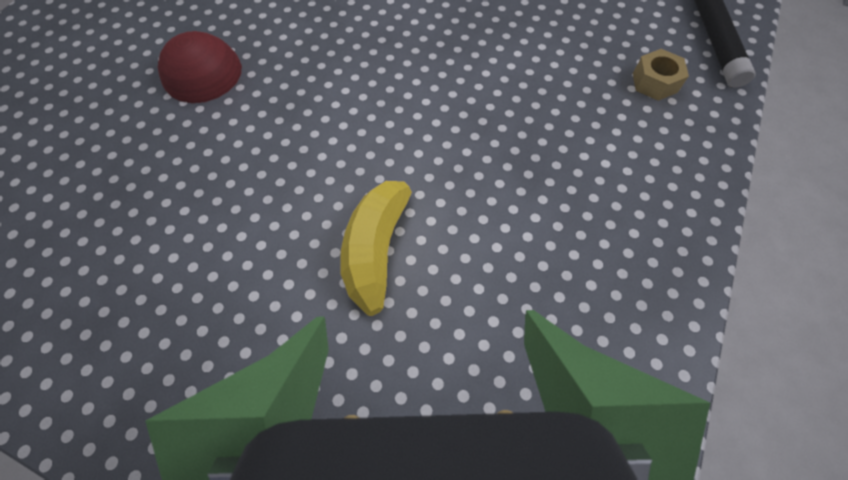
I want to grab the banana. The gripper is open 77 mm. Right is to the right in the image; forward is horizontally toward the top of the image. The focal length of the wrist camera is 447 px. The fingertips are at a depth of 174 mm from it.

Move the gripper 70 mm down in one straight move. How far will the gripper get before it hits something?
All the way

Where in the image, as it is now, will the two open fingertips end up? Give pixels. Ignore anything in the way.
(354, 366) and (499, 362)

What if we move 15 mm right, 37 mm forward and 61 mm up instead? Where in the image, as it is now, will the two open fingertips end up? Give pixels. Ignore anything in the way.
(345, 161) and (599, 153)

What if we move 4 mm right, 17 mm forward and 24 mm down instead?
(349, 309) and (518, 303)
